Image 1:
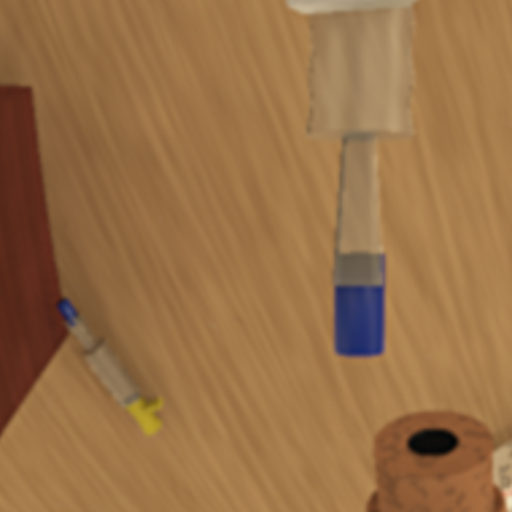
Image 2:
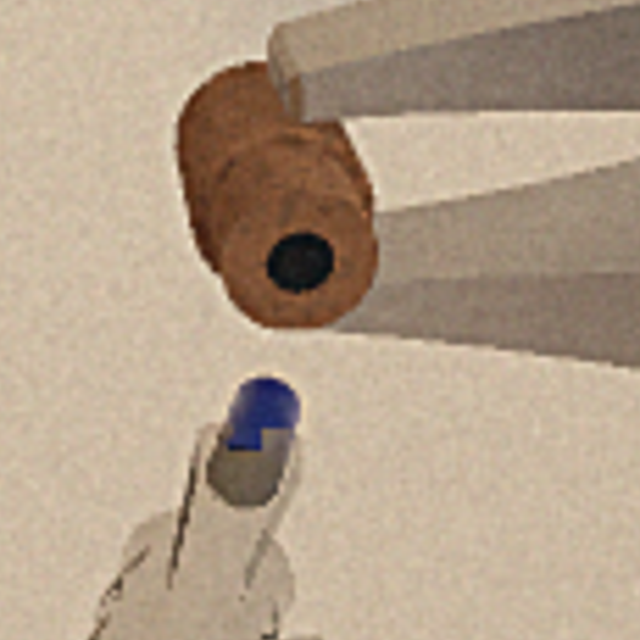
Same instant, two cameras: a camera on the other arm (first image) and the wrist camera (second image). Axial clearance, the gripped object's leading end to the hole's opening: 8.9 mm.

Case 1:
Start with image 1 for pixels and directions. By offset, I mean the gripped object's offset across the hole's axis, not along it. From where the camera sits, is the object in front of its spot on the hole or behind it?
behind
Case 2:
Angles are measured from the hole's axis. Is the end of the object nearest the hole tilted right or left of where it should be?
left
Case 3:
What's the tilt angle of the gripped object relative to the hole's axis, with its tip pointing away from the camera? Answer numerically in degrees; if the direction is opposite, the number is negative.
-17
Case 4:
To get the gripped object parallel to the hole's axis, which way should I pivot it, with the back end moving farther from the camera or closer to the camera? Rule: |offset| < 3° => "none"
Closer
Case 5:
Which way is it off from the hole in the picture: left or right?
Left
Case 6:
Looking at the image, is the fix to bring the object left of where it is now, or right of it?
The fix is to bring it right.
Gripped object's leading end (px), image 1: (359, 352)
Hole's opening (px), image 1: (433, 442)
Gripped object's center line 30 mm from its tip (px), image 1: (360, 63)
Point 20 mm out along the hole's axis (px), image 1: (423, 262)
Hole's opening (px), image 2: (300, 263)
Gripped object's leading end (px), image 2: (267, 405)
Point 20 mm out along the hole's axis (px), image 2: (347, 400)
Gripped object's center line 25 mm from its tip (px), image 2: (198, 604)
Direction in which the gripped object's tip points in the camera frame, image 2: [0.25, -0.27, 0.93]
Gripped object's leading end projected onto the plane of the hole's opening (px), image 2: (252, 345)
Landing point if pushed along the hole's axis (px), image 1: (366, 425)
